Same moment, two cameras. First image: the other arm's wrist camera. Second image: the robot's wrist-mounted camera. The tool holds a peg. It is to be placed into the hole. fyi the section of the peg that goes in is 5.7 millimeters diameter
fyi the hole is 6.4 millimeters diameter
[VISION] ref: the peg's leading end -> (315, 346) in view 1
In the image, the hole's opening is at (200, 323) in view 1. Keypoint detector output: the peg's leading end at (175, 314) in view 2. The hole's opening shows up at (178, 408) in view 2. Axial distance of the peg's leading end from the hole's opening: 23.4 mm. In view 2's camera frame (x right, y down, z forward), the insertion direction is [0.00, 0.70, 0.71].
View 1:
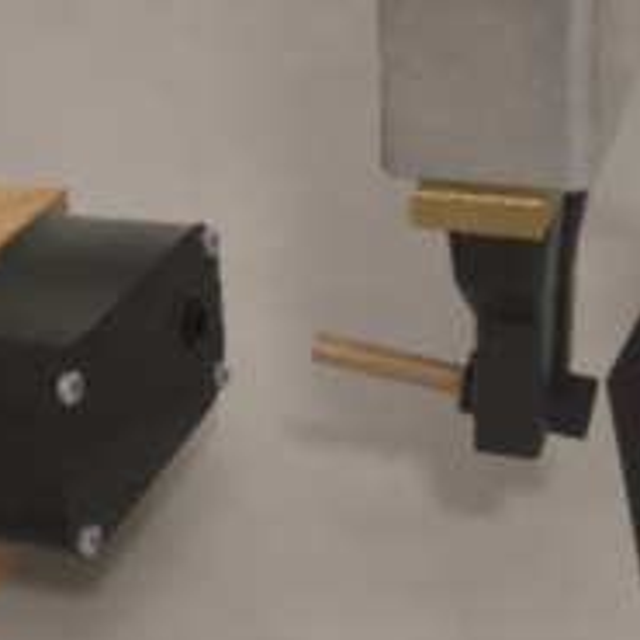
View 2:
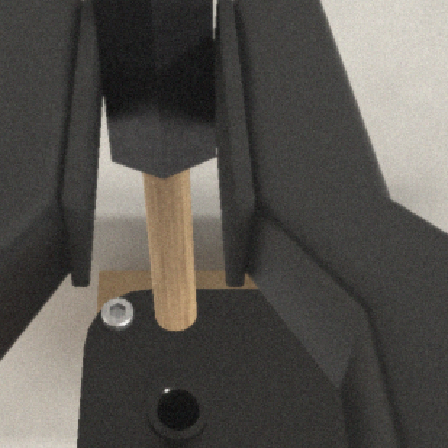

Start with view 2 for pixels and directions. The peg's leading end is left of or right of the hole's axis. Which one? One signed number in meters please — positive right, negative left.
-0.001
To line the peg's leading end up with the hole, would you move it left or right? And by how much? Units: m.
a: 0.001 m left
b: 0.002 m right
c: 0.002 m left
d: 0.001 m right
d
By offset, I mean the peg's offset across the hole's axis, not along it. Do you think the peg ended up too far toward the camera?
No
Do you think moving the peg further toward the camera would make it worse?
No
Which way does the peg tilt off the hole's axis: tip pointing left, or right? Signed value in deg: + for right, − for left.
4
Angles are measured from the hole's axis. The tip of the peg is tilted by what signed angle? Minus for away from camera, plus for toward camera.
+10°
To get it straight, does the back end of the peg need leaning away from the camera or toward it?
Toward the camera
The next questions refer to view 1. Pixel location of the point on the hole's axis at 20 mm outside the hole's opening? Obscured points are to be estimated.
(297, 332)
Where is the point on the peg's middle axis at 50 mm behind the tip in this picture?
(570, 405)
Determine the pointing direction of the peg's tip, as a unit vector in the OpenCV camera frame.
[-0.92, -0.20, 0.34]
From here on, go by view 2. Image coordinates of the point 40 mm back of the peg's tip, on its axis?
(158, 68)
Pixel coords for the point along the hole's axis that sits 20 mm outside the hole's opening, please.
(180, 344)
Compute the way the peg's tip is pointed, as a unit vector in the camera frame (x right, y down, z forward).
[0.06, 0.82, 0.57]
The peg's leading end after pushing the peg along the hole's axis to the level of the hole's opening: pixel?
(174, 391)
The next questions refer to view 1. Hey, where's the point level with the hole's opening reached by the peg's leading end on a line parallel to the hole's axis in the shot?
(202, 334)
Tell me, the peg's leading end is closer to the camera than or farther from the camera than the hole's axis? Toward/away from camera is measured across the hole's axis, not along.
farther
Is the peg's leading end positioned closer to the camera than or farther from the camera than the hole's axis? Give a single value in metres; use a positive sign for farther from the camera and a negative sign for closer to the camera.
0.002
